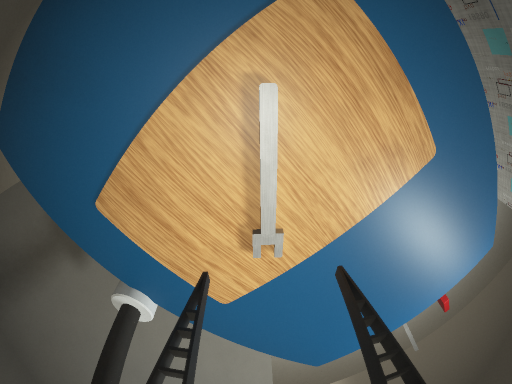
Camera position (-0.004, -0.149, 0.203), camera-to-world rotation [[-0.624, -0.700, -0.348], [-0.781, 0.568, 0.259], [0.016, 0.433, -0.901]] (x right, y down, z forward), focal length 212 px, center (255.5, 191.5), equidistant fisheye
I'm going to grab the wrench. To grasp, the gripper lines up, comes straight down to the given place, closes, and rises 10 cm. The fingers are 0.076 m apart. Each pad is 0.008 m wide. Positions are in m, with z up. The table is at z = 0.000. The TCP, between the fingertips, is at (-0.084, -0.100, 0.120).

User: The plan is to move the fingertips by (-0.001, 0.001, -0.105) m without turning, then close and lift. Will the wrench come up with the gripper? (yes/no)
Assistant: no

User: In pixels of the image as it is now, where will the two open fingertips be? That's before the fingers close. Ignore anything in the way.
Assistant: (226, 196) and (302, 194)

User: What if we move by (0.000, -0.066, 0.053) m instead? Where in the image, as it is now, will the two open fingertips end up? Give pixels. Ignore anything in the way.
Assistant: (341, 313) and (481, 266)

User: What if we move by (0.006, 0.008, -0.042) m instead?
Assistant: (205, 234) and (306, 231)

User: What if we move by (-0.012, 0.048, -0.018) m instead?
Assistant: (183, 289) and (280, 290)

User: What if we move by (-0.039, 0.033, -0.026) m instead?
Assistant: (221, 293) and (311, 289)

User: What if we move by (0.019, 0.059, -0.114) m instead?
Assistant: (177, 209) and (245, 208)

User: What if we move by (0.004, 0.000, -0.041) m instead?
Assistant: (214, 231) and (317, 228)

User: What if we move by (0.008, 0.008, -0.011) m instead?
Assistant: (194, 261) and (315, 258)
